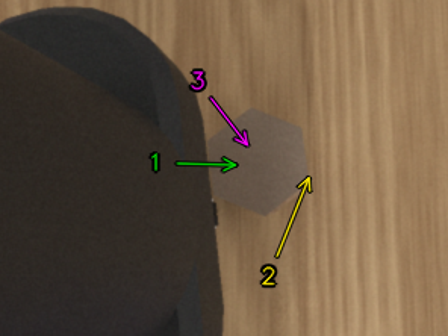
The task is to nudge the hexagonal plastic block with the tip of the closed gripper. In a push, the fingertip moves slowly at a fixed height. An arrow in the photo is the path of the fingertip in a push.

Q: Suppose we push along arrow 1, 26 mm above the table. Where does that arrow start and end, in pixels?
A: From (176, 163) to (235, 165)

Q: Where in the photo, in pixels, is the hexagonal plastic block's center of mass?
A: (263, 165)

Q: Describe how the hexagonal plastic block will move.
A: It slides along with almost no turn.
